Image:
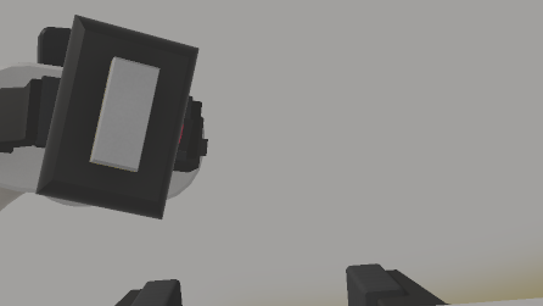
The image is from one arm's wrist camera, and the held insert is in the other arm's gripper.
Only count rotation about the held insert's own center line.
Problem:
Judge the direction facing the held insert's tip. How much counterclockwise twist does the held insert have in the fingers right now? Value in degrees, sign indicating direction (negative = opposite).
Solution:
-6.4

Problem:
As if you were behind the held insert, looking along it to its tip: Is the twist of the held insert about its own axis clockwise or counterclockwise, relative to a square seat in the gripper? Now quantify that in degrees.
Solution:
counterclockwise, 6.4°

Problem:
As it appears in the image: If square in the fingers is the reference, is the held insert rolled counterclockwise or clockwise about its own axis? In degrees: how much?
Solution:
clockwise, 6.4°
